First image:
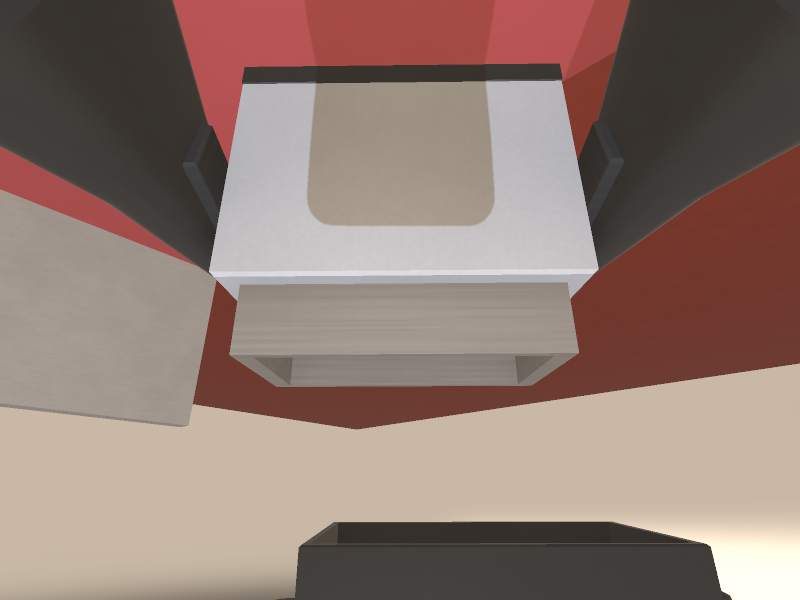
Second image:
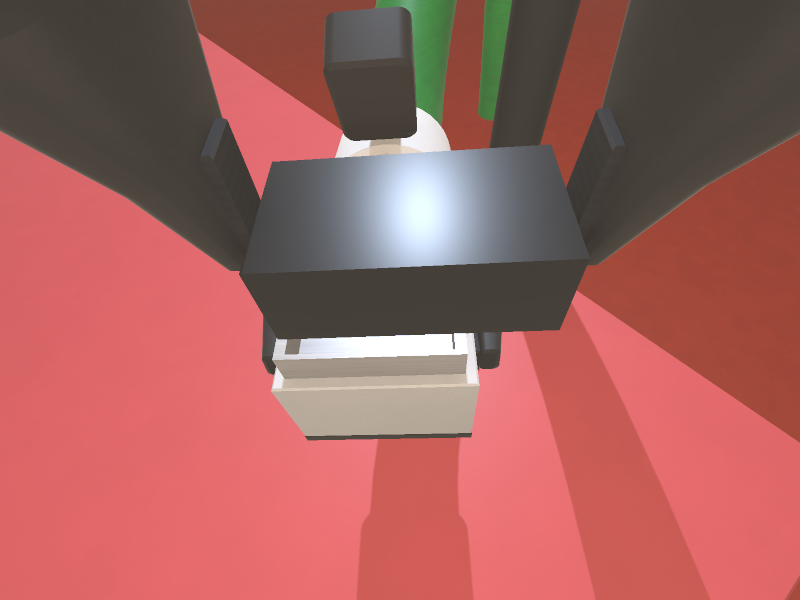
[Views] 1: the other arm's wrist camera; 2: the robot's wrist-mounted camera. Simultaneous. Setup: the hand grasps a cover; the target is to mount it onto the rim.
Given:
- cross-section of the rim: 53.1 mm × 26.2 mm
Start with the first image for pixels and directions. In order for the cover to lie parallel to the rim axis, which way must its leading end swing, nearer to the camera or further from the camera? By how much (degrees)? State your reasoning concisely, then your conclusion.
If it were straight, the cover would be seen about 96° from end-on
It's seen about 96° from end-on
Its back end leans 96 - 96 = 0°
Answer: 0 degrees

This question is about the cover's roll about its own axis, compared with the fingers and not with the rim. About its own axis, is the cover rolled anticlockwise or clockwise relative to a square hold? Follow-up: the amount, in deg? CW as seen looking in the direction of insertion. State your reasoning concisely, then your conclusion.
Across its leading end, its midline runs from [318, 531] to [651, 530]
Square in the fingers, that would run from [319, 531] to [651, 530]
So it's rolled about 0°
Answer: 0 degrees

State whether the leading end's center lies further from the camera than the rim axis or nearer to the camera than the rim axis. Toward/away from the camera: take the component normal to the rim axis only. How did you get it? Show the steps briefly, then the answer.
The first image: leading end at [484, 530], rim at [403, 372]
The second image: leading end at [414, 277], rim at [370, 316]
Let g be the gap along the axis, d the offset away from the first image's camera, and s the offset to the right in the first image
s ≈ 13.1 mm
In the first image it looks 27.1 mm out along the axis: 0.98 g + 0.21 d - 0.02 s = 27.1
In the second image it looks 6.3 mm out along the axis: 0.57 g - 0.81 d - 0.13 s = 6.3
Solving: g = 26.1 mm, d = 8.5 mm
Answer: Further
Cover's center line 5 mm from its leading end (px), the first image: [487, 564]
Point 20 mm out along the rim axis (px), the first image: [404, 494]
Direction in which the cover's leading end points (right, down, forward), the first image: [0.00, -0.93, 0.37]
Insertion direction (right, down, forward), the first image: [0.00, -0.93, 0.37]
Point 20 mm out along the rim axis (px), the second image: [360, 272]
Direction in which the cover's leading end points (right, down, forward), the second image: [0.08, 0.59, 0.81]
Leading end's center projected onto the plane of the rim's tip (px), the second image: [419, 337]
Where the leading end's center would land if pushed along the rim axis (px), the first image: [474, 380]

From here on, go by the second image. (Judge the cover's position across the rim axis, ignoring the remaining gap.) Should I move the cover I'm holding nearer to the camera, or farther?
I should move it farther.

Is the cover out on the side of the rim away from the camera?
No

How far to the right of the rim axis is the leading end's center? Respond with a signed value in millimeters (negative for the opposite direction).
12.6

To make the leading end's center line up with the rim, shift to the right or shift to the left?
Left
